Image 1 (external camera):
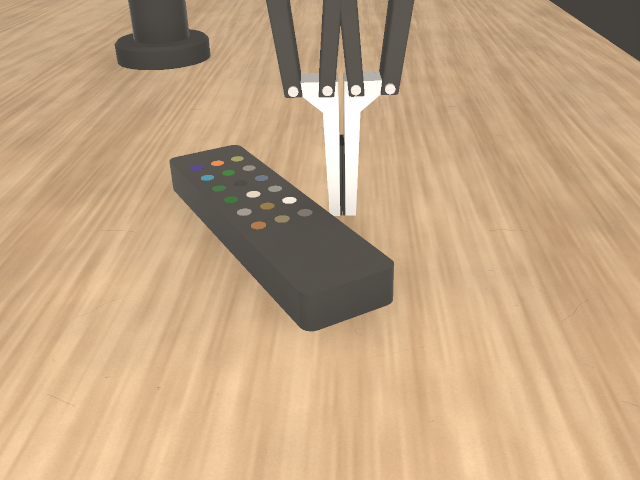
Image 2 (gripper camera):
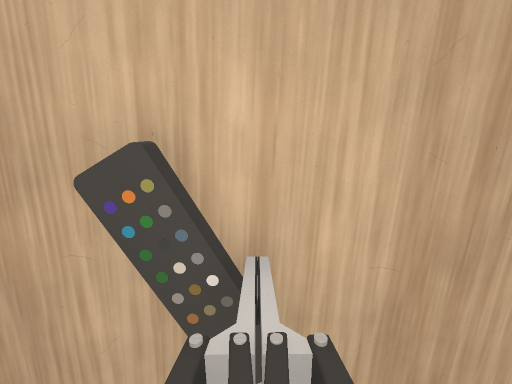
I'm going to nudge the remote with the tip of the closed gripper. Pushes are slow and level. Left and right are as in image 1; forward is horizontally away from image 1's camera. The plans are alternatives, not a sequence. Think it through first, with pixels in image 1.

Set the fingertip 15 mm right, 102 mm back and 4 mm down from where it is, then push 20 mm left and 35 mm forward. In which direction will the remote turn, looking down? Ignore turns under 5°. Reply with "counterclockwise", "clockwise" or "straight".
Center of mass: (264, 219)
Path: (391, 340) to (335, 289)
Looking along the push, its line passes 1 mm left of the center of mass.
That leaves almost no lever to turn it.
Answer: straight

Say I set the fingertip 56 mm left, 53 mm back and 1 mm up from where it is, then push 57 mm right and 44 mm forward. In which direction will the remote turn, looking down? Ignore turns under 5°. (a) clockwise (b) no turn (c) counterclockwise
Center of mass: (264, 219)
Path: (214, 263) to (344, 214)
Looking along the push, its line passes 26 mm right of the center of mass.
Pushing on the right turns it counterclockwise.
Answer: c

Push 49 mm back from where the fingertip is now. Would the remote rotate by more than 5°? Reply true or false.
Center of mass: (264, 219)
Path: (342, 208) to (346, 258)
Looking along the push, its line passes 38 mm left of the center of mass.
Pushing on the left turns it clockwise.
Answer: true

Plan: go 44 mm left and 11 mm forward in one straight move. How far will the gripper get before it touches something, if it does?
Path of the gripper's tip: (342, 208) to (256, 201)
Height above the table: 11 mm to 11 mm
After 7 mm, a finger hits the remote at (314, 201).
Answer: About 7 mm

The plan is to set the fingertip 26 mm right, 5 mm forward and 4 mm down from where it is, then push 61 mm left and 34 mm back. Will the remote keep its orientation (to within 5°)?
Center of mass: (264, 219)
Path: (394, 209) to (270, 245)
Looking along the push, its line passes 22 mm left of the center of mass.
Pushing on the left turns it clockwise.
Answer: No
